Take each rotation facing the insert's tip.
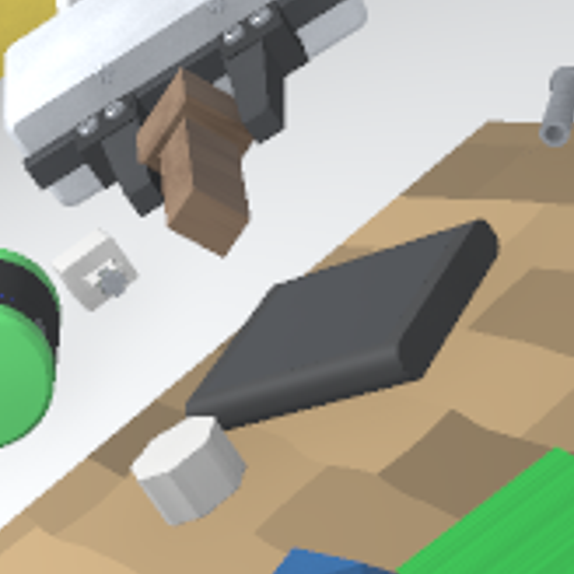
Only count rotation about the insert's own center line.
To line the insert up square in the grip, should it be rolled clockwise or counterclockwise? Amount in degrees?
Clockwise, 25°
